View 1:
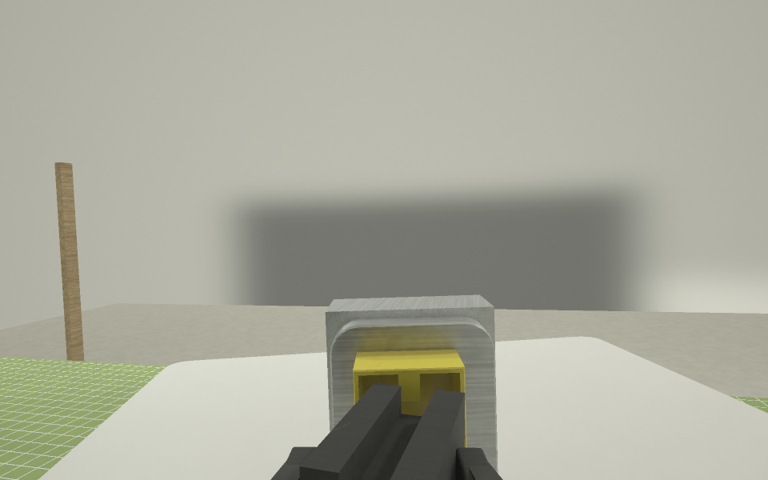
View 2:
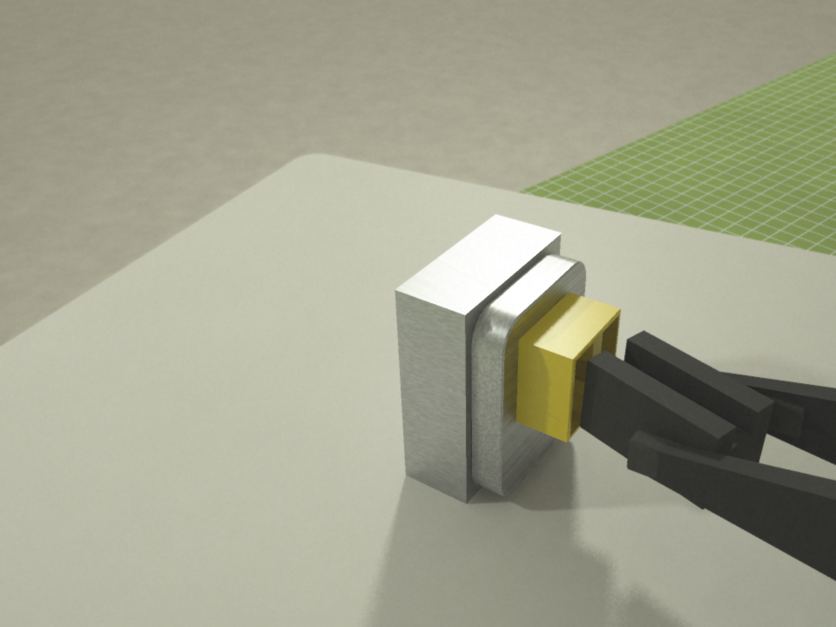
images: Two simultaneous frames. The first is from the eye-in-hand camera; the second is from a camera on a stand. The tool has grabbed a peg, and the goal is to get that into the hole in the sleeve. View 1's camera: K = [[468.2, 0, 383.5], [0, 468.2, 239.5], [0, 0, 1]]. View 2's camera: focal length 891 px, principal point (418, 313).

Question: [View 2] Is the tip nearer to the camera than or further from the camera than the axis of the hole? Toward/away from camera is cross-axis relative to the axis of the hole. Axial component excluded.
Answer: Further

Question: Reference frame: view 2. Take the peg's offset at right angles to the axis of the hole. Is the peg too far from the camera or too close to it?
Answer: Too far from the camera, by 1.7 mm.

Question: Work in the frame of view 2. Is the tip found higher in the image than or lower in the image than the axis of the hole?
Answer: Higher

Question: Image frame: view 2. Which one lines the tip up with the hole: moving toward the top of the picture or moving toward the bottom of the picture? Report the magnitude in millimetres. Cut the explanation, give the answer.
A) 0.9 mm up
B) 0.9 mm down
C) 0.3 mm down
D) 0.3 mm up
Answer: B

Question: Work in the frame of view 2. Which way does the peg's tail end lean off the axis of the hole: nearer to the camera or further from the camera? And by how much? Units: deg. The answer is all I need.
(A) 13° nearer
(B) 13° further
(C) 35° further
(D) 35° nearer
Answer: A

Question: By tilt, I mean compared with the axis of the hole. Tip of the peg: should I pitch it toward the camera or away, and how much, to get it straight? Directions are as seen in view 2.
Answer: Toward, 13°

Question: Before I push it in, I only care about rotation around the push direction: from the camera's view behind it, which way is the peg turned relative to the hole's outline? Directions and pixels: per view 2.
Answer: Clockwise

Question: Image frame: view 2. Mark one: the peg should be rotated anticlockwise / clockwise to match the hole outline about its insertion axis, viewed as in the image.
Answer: anticlockwise

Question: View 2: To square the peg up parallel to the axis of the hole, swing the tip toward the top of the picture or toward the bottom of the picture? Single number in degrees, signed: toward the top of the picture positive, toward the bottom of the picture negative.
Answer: -10

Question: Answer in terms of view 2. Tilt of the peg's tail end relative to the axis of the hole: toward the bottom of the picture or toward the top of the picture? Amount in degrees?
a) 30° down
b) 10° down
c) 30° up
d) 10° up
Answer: b

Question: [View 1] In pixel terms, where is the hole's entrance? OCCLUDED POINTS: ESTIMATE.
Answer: (410, 424)

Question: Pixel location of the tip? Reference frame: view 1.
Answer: (418, 432)

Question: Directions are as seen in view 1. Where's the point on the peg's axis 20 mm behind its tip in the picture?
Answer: (400, 470)

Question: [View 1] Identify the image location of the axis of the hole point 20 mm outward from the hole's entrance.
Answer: (414, 459)

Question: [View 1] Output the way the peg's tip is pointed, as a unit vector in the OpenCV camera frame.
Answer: [0.29, -0.05, 0.96]

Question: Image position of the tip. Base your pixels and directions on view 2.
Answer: (611, 378)

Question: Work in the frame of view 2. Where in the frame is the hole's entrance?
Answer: (594, 375)

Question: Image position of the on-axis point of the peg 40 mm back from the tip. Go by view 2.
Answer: (718, 443)

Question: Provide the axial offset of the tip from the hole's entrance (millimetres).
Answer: 5.0 mm

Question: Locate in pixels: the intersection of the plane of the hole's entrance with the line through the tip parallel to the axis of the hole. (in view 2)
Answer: (597, 373)

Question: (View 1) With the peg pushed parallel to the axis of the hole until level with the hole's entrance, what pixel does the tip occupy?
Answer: (416, 425)
